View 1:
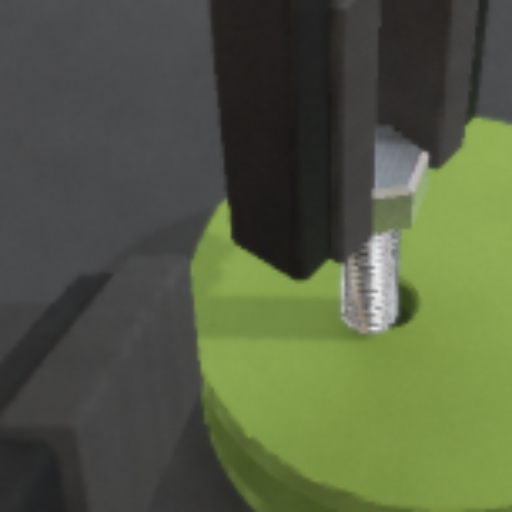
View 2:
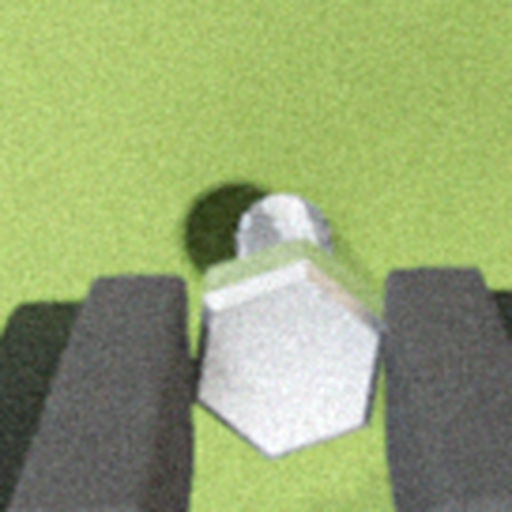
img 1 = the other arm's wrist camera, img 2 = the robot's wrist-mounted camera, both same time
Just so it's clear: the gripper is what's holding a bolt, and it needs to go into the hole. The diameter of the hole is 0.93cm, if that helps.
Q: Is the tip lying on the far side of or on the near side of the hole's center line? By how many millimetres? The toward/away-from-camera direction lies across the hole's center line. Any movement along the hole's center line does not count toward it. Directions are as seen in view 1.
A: near side, 3.4 mm
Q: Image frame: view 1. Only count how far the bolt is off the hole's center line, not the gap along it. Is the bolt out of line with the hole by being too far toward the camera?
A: Yes
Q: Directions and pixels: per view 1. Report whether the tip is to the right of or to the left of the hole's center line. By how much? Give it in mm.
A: left, 2.1 mm
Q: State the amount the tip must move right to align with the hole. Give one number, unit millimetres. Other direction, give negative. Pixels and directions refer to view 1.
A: 2.1
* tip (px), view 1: [369, 314]
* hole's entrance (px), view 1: [384, 301]
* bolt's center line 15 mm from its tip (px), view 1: [371, 245]
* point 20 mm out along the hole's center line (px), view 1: [386, 207]
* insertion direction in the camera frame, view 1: [-0.04, 0.64, 0.77]
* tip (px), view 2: [284, 239]
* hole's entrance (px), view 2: [237, 239]
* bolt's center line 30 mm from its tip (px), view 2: [287, 359]
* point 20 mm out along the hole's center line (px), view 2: [232, 315]
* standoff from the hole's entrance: 1.2 mm
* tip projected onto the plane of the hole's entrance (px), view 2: [284, 235]
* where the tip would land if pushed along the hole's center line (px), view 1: [369, 319]
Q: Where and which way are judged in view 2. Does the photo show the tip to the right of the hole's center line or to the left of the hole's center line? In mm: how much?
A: right, 4.0 mm
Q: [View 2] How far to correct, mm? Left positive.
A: 4.0 mm
